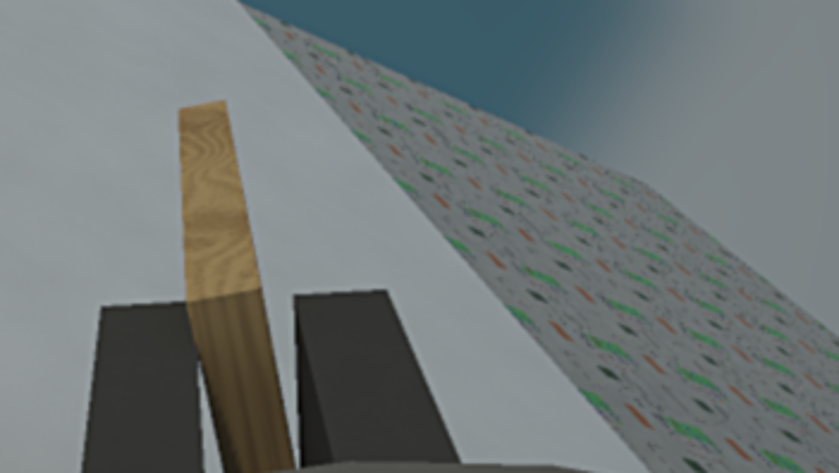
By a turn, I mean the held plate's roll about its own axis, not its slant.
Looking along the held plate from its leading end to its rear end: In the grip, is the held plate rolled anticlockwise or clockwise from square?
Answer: clockwise

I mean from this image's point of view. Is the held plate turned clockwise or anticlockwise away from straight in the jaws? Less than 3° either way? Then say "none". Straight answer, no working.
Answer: anticlockwise

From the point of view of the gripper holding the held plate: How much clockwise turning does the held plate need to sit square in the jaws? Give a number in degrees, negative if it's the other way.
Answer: 8.0

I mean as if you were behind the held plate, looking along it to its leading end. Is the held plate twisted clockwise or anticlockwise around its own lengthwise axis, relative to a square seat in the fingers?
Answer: anticlockwise

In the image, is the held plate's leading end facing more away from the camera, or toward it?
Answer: away
